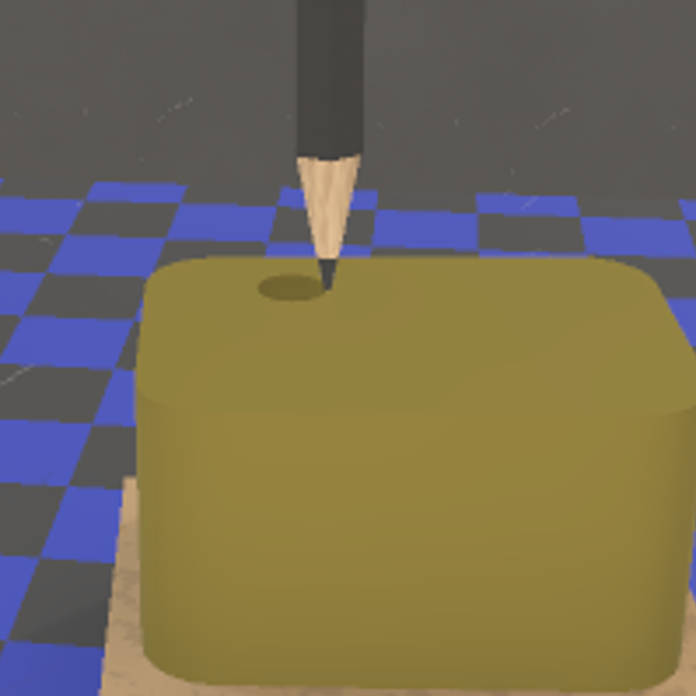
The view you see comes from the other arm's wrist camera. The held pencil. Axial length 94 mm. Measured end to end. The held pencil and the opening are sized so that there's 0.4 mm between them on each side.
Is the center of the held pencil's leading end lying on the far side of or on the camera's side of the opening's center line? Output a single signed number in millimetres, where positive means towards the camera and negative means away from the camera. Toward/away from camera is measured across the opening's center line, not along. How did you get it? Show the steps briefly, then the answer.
Leading end at x=327, y=289, opening at x=291, y=287
Gap along the axis ≈ 12.1 mm
Pushed straight in, it lands at x=325, y=399
Its miss has a component of 110.2 px towards the camera
Scale that way ≈ 3.82 px/mm
Offset = 110.2 / 3.82 = 28.8 mm
So: +28.8
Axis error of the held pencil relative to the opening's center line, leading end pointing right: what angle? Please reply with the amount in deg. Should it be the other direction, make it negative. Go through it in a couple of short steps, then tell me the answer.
Leading end at x=327, y=289
20 mm back along its center line: x=328, y=94
If it were straight, that would be at x=331, y=94
The difference has a component of 3.1 px left
At about 10.7 px/mm, that's 3.1 / 10.7 = 0.3 mm
Its top leans asin(0.3 / 20) = 1° that way, so its leading end points right
So: +1
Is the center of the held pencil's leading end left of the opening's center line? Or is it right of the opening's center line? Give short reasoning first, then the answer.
Leading end at x=327, y=289, opening at x=291, y=287
Gap along the axis ≈ 12.1 mm
Pushed straight in, it lands at x=325, y=399
Its miss has a component of 35.3 px right
Scale that way ≈ 9.26 px/mm
Offset = 35.3 / 9.26 = 3.8 mm
So: right
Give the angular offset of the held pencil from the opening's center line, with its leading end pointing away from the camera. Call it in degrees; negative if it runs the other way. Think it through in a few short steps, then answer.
If it were straight, the held pencil would be seen about 67° from end-on
It's seen about 67° from end-on
Its top leans 67 - 67 = 0°
So: 0
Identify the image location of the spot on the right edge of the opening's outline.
x=326, y=288
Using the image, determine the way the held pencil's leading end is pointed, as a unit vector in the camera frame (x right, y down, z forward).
[0.05, 0.92, 0.40]
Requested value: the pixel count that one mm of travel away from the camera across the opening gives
3.4
